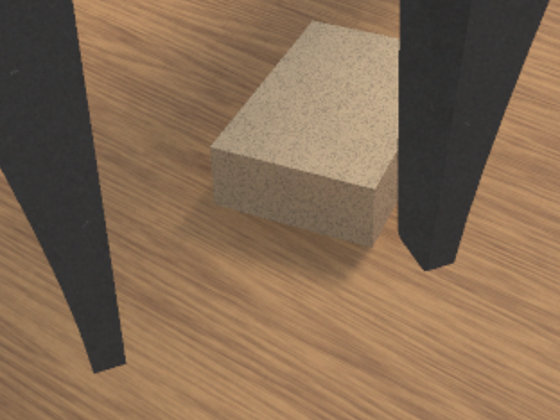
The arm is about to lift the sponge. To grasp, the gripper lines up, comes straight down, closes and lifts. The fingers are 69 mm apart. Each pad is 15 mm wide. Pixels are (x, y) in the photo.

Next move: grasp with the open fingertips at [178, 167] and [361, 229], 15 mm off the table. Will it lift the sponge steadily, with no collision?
No
